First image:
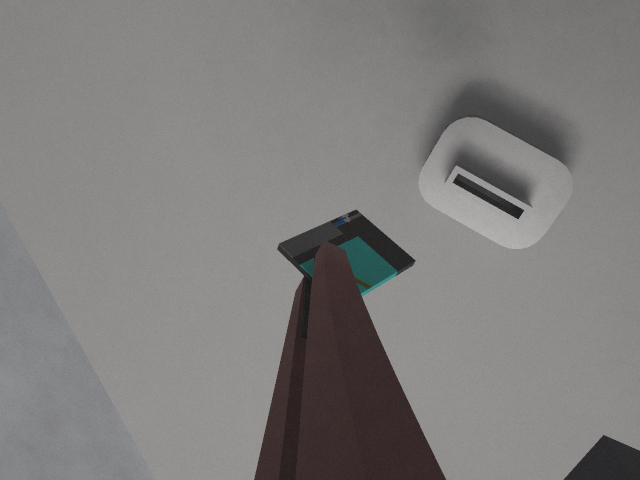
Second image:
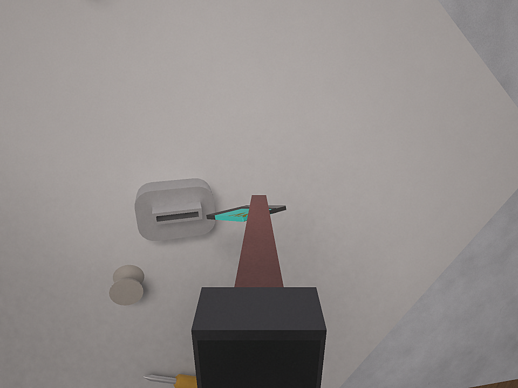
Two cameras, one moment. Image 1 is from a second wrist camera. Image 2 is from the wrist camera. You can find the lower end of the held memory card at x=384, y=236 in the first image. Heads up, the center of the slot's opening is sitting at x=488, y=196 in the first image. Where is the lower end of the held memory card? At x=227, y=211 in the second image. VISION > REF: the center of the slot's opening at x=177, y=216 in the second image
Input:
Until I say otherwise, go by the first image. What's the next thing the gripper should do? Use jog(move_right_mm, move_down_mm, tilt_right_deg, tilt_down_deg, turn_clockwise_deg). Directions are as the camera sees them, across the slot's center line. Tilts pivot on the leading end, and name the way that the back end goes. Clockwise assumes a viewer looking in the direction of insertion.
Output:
jog(30.6, -5.4, 30, -7, 0)
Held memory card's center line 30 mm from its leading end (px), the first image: x=313, y=273
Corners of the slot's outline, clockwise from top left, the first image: x=458, y=173, x=524, y=210, x=518, y=219, x=452, y=182
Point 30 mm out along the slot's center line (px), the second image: x=180, y=240
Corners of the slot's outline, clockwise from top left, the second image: x=156, y=216, x=198, y=211, x=199, y=216, x=156, y=221
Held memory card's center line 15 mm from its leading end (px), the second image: x=243, y=212
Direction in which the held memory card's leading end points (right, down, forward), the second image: [-0.59, 0.03, 0.80]
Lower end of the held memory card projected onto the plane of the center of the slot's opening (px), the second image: x=215, y=184
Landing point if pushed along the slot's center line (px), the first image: x=398, y=207
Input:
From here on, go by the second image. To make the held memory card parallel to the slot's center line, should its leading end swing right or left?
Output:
Right
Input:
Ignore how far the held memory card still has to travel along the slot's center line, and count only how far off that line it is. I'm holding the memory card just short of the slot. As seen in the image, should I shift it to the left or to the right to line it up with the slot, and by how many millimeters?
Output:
To the left, 26.9 mm
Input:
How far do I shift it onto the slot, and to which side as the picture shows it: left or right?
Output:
26.9 mm to the left
